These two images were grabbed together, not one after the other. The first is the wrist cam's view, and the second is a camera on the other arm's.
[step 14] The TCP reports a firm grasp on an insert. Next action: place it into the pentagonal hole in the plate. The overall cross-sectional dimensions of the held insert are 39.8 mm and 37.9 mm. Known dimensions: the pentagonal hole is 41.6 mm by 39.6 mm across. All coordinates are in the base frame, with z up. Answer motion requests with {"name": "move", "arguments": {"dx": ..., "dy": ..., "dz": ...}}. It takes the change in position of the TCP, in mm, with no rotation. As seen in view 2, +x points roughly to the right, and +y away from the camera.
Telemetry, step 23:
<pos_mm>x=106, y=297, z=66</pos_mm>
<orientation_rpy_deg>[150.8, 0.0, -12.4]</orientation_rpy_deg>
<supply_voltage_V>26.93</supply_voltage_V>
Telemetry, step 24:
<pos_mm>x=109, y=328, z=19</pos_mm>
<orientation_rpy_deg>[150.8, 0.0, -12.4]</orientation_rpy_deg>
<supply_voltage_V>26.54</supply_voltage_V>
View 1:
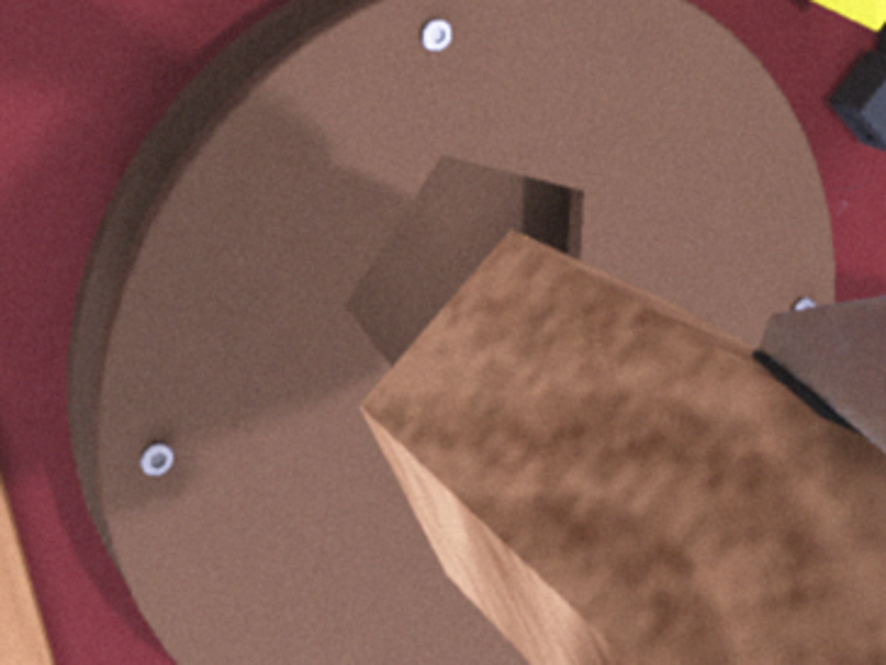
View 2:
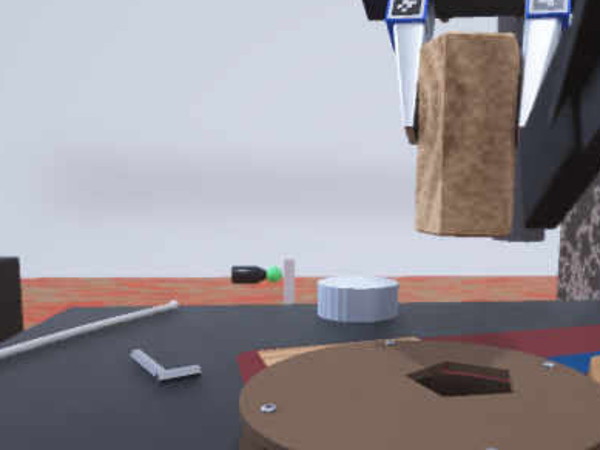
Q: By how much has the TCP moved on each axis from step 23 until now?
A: x=3, y=31, z=-47
